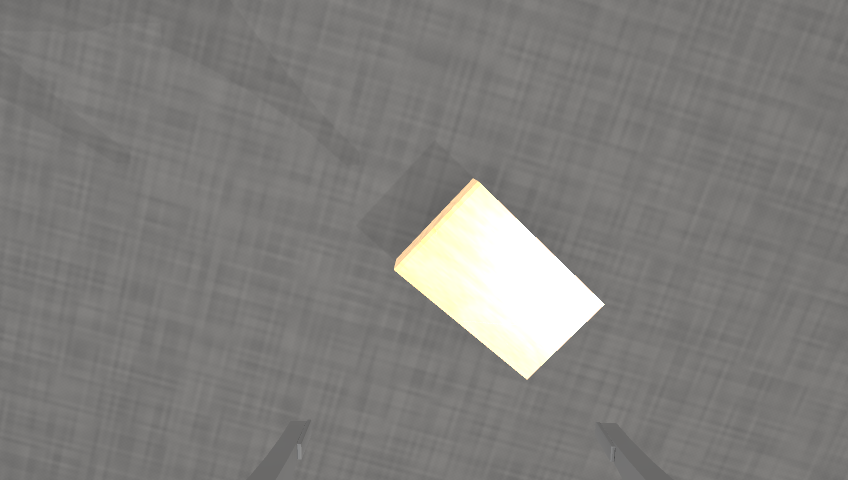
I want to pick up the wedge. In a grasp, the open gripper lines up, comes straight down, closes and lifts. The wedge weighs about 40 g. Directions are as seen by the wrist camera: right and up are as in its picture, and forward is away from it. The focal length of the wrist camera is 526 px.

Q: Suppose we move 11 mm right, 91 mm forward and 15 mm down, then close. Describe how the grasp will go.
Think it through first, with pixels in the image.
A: Open fingertips: (375, 390) and (556, 391)
Their height above the table: 18 mm
Way in: clear.
Between the pads: nothing. They close 14 mm short of it.
Answer: The fingers miss it, and close on air.

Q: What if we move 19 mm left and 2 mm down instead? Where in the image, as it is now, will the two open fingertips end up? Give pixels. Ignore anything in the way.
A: (251, 431) and (534, 433)

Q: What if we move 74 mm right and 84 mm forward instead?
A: (509, 362) and (696, 364)

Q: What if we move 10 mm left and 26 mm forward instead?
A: (298, 400) and (542, 402)

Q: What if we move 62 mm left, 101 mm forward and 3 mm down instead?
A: (230, 360) and (405, 361)
